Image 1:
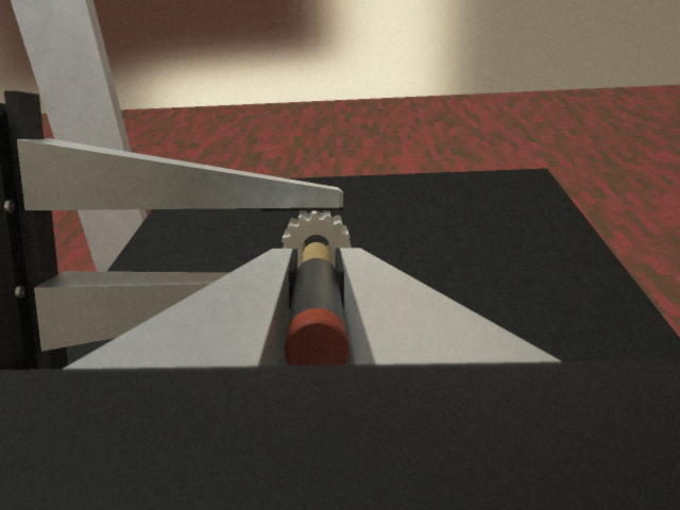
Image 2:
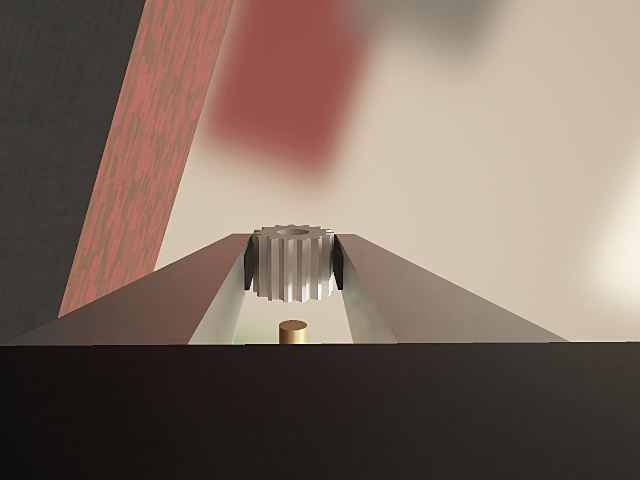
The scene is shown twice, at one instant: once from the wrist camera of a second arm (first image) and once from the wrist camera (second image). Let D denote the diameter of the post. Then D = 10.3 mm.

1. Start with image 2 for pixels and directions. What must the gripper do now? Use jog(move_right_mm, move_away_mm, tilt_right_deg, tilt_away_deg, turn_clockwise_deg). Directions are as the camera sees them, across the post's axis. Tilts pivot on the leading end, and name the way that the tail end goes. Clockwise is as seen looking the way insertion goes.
jog(0.0, 0.0, 0, 0, 0)
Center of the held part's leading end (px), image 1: [316, 248]
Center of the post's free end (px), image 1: [316, 255]
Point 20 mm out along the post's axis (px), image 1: [316, 245]
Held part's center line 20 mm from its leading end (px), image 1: [316, 239]
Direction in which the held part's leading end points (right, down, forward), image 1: [0.04, 0.21, -0.98]
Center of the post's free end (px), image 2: [293, 325]
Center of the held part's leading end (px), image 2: [293, 289]
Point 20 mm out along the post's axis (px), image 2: [293, 272]
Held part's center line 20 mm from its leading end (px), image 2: [293, 234]
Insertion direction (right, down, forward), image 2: [-0.01, 0.98, 0.22]
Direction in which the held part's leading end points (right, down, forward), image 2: [-0.01, 0.98, 0.21]
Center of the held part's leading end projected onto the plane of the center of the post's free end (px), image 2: [293, 325]
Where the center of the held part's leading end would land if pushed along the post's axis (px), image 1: [316, 255]
